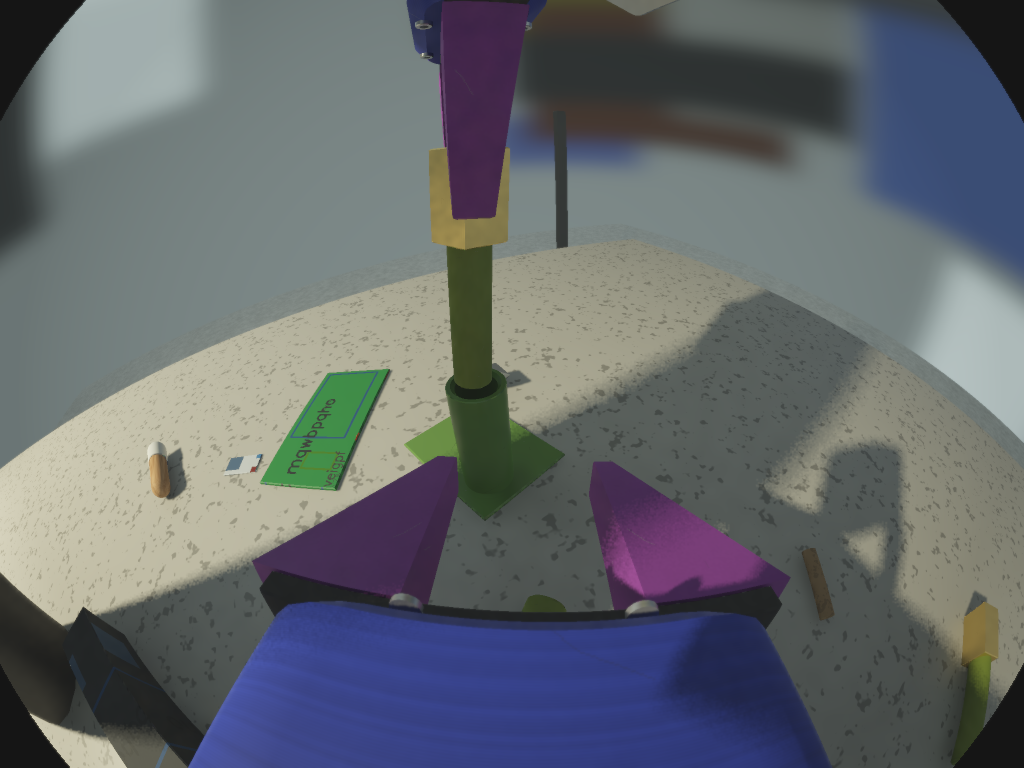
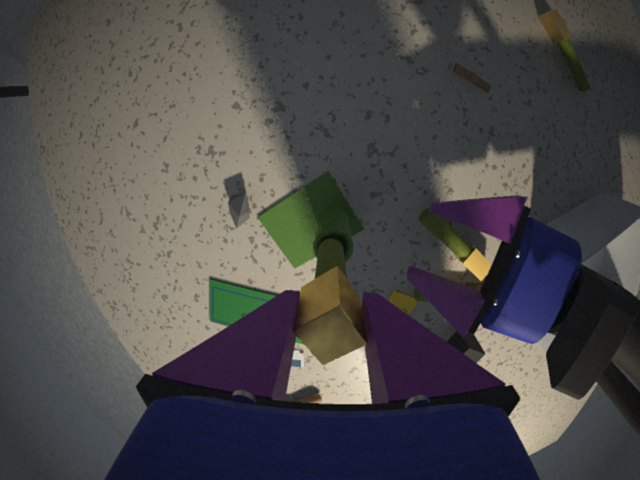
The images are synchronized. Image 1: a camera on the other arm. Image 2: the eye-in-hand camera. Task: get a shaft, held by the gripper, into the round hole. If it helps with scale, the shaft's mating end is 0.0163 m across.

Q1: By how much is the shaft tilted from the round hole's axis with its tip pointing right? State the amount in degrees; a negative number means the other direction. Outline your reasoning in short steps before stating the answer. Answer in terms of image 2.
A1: Tip at (330, 249)
50 mm back along its center line: (330, 283)
If it were straight, that would be at (329, 290)
The difference has a component of 0.9 px right
At about 2.07 px/mm, that's 0.9 / 2.07 = 0.4 mm
Its back end leans asin(0.4 / 50) = 0° that way
Answer: 0
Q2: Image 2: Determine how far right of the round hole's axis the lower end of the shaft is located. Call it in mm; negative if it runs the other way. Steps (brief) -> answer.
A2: Tip at (330, 249), round hole at (333, 248)
Gap along the axis ≈ 0.7 mm
Pushed straight in, it lands at (330, 249)
Its miss has a component of 2.3 px left
Scale that way ≈ 1.52 px/mm
Offset = 2.3 / 1.52 = 1.5 mm
Answer: -1.5
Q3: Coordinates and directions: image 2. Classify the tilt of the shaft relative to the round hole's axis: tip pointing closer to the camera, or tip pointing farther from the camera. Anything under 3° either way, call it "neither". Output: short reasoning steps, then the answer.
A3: If it were straight, the shaft would be seen about 23° from end-on
It's seen about 19° from end-on
Its back end leans 23 - 19 = 4° closer to the camera, so its tip points farther from the camera
Answer: farther
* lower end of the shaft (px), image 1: (473, 380)
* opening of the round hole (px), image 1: (475, 383)
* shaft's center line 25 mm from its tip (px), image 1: (471, 327)
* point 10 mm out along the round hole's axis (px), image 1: (472, 363)
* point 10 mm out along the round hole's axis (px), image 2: (333, 254)
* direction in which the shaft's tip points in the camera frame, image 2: [0.03, -0.29, 0.96]
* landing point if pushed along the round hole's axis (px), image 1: (473, 381)
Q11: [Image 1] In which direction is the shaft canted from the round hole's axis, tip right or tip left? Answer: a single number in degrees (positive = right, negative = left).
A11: -5
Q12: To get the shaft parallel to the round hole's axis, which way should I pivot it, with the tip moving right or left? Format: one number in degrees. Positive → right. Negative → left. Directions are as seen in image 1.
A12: 5
